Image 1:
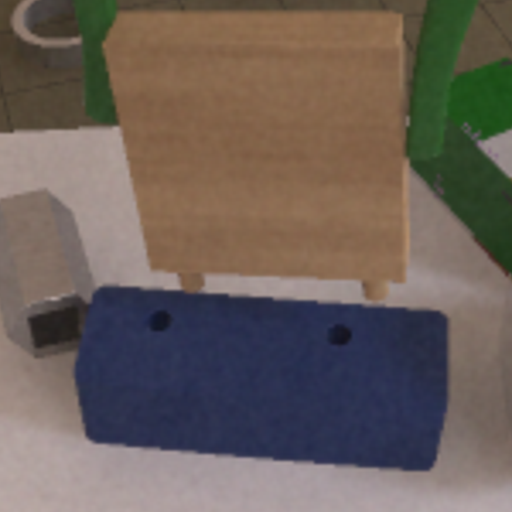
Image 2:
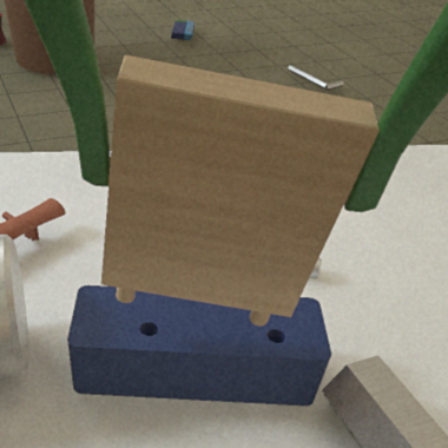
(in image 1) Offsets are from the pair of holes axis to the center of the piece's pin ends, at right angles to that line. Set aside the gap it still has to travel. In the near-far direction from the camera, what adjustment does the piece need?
Move it nearer the camera.

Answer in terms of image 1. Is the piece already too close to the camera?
No

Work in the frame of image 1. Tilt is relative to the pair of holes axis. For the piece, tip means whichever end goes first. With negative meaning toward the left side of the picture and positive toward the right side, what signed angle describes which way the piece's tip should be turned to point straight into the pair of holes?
-5°

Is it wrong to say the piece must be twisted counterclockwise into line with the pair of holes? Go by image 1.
No

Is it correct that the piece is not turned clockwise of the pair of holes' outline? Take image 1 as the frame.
No

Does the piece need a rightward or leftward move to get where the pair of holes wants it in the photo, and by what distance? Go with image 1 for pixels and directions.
Leftward, 8.2 mm

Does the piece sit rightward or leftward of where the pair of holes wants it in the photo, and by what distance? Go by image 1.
Rightward, 8.2 mm

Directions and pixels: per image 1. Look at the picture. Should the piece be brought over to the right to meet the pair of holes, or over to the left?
left

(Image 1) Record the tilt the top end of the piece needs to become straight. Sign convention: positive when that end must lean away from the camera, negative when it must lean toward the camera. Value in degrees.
-4°

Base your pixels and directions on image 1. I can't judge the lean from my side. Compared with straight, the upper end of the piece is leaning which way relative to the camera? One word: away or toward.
away
